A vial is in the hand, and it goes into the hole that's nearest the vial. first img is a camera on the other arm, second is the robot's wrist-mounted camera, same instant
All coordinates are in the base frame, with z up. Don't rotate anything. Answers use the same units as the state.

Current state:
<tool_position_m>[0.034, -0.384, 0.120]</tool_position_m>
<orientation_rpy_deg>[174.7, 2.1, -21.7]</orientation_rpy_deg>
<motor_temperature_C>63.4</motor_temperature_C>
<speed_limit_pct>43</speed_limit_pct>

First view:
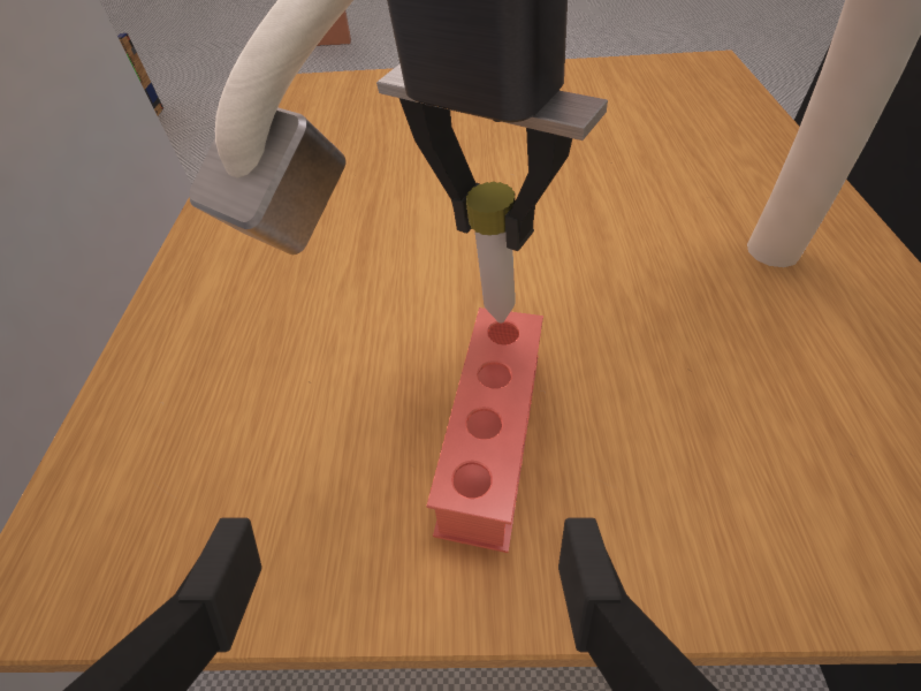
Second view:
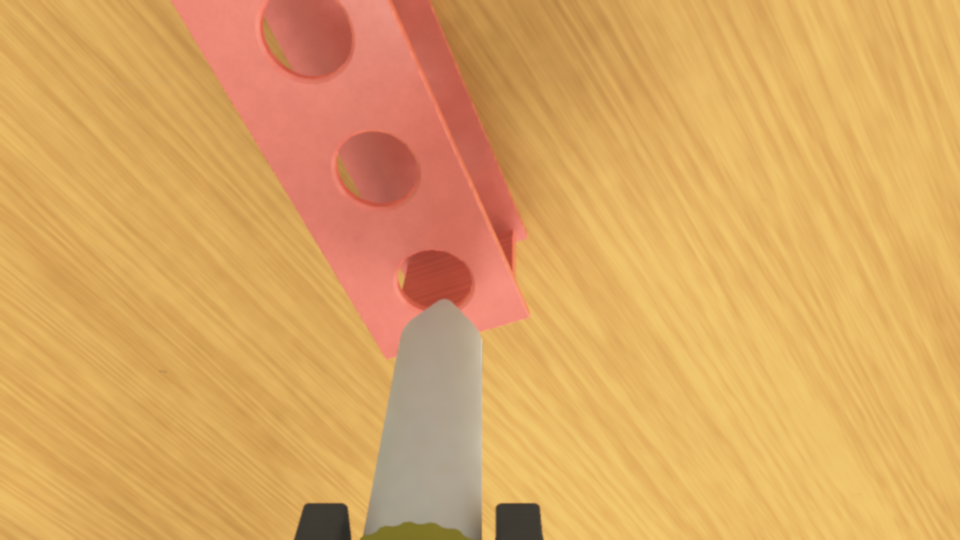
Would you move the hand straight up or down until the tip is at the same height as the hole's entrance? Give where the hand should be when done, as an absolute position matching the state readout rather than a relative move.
[0.034, -0.384, 0.112]
